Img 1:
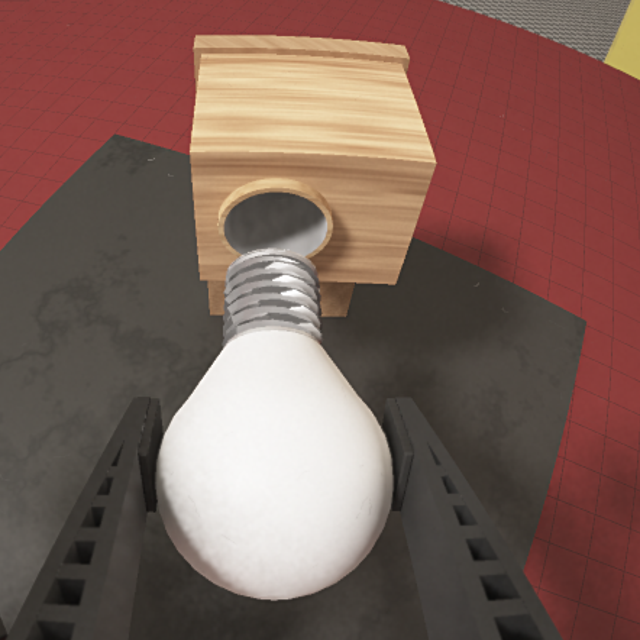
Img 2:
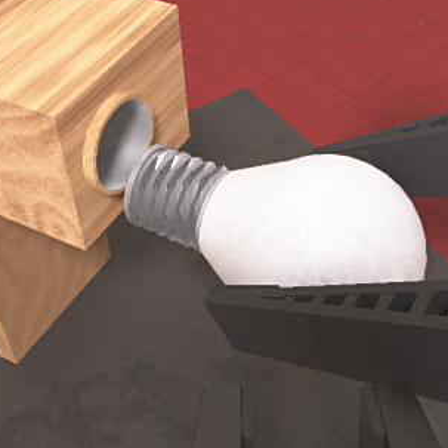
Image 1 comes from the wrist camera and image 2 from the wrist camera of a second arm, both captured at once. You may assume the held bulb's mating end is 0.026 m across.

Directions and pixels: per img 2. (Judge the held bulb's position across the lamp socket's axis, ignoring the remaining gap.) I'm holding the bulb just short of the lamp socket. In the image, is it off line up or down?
down

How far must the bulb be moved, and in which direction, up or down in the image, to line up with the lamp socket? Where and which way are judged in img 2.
8.3 mm up

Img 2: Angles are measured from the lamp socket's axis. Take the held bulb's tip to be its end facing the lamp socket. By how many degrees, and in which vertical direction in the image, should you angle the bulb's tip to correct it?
2° down

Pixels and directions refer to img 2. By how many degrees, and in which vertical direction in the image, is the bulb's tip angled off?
2° up

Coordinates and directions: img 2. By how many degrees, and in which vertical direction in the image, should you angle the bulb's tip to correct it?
2° down

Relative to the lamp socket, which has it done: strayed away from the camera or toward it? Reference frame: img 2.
away

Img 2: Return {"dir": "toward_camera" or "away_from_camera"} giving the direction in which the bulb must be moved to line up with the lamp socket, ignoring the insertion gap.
{"dir": "toward_camera"}
